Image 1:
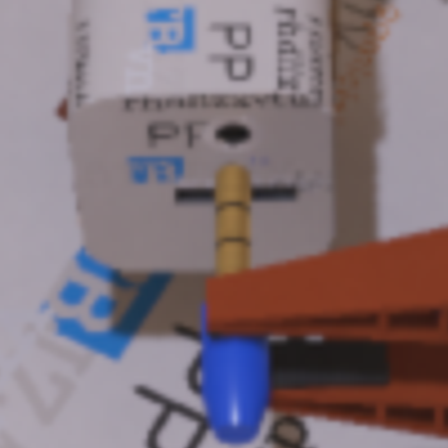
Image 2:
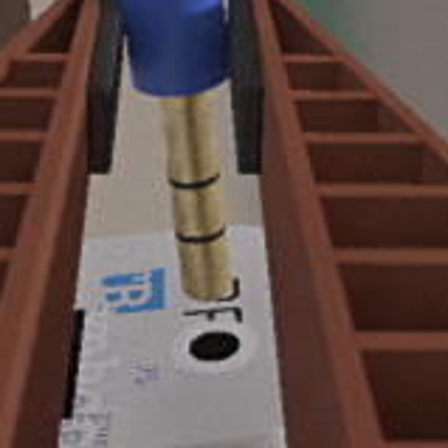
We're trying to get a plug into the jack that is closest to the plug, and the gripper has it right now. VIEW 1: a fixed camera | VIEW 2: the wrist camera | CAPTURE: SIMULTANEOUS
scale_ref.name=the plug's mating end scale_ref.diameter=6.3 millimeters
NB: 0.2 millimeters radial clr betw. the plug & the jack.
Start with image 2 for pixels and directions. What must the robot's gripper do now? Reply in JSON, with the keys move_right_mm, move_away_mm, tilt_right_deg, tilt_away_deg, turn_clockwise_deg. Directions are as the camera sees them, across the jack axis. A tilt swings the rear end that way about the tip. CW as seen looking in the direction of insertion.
{"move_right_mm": -0.1, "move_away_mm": -0.1, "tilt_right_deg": 0, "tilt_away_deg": 0, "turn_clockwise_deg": 0}
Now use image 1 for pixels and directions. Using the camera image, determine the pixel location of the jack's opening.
(233, 134)
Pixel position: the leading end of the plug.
(232, 170)
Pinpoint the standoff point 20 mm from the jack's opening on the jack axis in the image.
(234, 225)
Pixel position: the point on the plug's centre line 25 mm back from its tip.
(234, 287)
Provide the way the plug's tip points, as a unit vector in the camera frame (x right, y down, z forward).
[-0.01, -0.80, 0.60]
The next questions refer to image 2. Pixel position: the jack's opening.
(214, 346)
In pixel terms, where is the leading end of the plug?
(208, 292)
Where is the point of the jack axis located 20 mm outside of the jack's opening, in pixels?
(197, 210)
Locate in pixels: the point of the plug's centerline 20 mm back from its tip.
(190, 151)
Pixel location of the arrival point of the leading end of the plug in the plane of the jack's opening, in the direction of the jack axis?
(214, 345)
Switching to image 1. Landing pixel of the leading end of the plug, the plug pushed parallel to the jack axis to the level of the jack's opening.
(232, 134)
